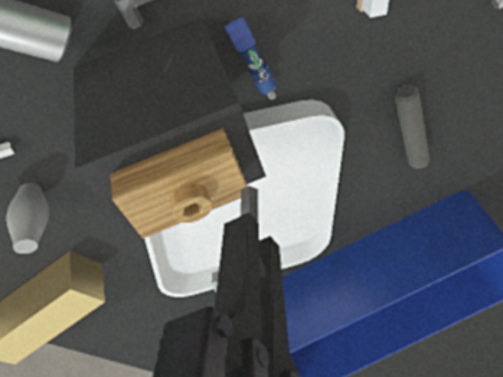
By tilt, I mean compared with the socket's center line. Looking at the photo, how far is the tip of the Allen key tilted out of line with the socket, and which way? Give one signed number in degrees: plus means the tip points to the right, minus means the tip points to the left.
15.6°
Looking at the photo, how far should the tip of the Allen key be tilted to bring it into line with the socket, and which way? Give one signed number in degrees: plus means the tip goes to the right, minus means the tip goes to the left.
-15.6°
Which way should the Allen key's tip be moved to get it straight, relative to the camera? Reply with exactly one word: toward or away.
toward
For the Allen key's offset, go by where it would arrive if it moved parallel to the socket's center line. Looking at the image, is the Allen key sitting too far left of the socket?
No
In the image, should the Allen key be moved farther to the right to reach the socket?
No
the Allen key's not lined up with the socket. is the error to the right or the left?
to the right
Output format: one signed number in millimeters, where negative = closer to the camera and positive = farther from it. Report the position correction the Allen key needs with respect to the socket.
10.5
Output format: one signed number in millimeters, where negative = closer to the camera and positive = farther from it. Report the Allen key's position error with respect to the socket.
-10.5
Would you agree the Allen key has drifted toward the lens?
Yes
